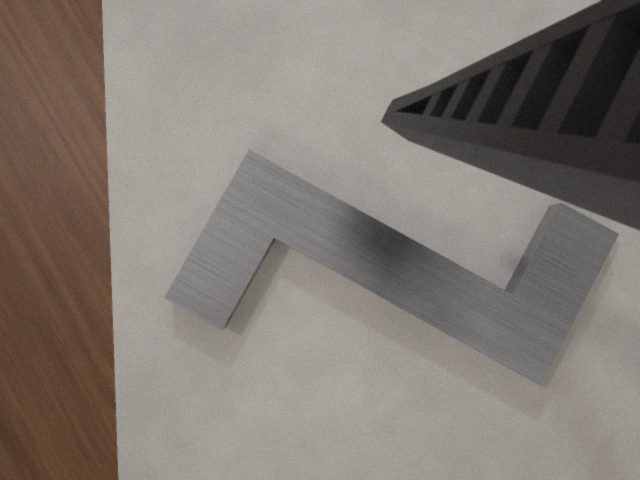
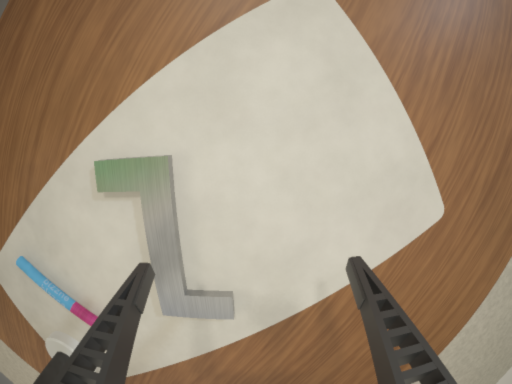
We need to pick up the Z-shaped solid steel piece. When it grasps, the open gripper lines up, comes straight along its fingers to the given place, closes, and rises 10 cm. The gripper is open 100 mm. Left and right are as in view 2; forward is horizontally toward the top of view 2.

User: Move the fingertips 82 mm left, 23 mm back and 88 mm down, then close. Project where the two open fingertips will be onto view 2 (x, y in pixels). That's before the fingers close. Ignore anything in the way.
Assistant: (112, 237) and (213, 237)

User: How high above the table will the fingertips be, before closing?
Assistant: 7 mm

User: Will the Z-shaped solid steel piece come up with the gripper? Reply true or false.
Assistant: true

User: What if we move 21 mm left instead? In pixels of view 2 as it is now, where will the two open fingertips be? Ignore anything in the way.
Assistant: (119, 265) and (306, 265)

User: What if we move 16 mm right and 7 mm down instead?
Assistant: (185, 263) and (369, 254)

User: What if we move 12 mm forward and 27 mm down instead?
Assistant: (166, 229) and (334, 223)

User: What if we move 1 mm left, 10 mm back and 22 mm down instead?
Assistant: (166, 266) and (331, 261)
